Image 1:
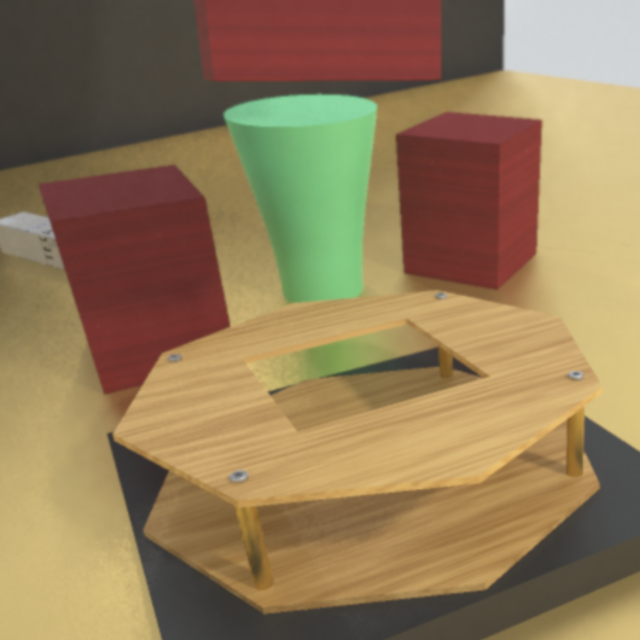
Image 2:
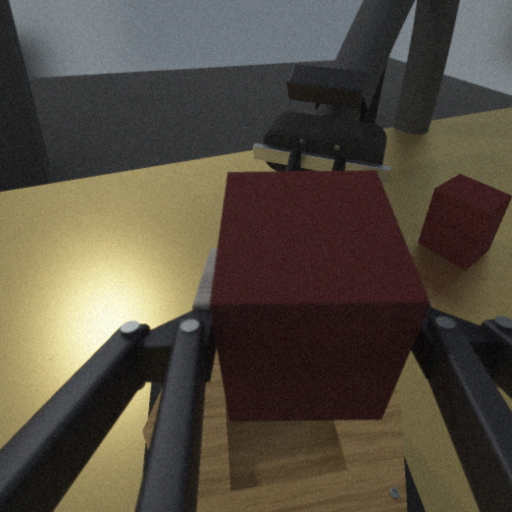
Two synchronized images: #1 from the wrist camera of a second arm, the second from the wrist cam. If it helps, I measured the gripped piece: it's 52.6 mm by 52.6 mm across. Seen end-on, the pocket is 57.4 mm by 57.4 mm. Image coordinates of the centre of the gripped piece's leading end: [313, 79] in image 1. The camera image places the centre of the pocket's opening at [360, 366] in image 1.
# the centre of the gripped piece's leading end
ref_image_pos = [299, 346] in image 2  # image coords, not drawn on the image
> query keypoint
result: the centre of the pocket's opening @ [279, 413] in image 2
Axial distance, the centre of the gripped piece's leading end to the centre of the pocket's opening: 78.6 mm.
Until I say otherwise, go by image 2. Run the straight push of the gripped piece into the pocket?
No. Swing the gripped piece's tail end 4 degrees right and 4 degrees away from the camera, pivoting on its leading end. Turn it 9 degrees counterclockwise, as seen from its tail end. Shift the gripped piece 3 mm left and 8 mm away from the camera. Then guide it straight in.
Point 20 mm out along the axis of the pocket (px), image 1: [351, 303]
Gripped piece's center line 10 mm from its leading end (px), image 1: [310, 36]
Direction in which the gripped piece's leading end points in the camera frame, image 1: [0.00, 0.91, 0.42]
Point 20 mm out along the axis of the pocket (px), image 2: [283, 395]
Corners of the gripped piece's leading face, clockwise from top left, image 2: [238, 290], [352, 289], [381, 420], [229, 421]
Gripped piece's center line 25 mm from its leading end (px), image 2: [302, 310]
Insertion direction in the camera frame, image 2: [-0.07, 0.83, 0.55]
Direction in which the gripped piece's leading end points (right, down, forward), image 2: [0.01, 0.81, 0.59]
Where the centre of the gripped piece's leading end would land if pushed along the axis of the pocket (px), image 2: [281, 431]
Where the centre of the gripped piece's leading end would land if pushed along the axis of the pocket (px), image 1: [351, 357]
